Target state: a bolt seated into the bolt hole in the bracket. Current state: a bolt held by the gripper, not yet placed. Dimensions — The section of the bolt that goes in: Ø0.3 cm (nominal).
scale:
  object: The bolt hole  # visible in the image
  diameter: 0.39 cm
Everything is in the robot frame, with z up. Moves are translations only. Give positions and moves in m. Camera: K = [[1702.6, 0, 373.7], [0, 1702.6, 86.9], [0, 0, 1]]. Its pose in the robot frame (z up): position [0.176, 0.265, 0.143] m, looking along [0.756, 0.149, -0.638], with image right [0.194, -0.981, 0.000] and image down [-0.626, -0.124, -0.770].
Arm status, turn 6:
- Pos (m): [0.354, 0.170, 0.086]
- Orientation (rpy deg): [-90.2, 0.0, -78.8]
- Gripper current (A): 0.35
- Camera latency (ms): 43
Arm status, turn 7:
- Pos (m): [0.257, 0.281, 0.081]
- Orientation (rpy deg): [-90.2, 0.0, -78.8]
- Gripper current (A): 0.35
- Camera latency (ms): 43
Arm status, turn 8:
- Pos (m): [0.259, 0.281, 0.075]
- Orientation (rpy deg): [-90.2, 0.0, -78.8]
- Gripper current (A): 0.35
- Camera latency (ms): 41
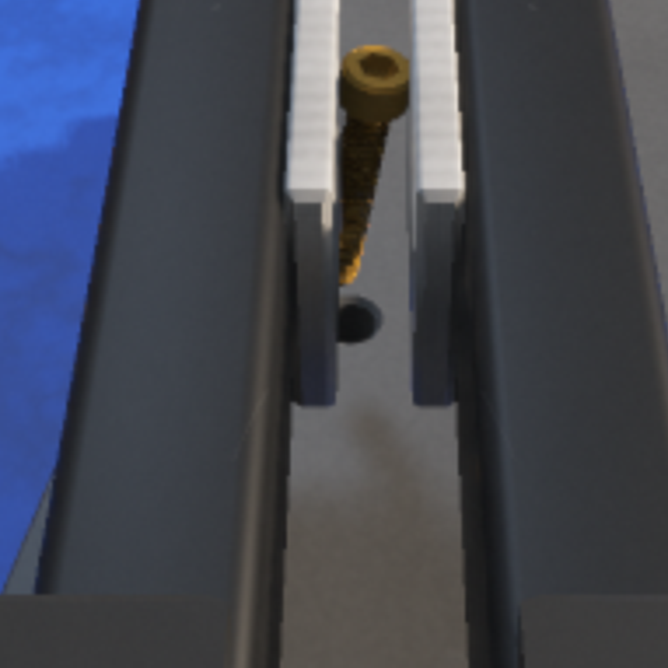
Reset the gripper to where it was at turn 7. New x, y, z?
[0.257, 0.281, 0.081]
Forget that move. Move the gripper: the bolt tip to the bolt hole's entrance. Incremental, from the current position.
[0.003, 0.000, -0.008]
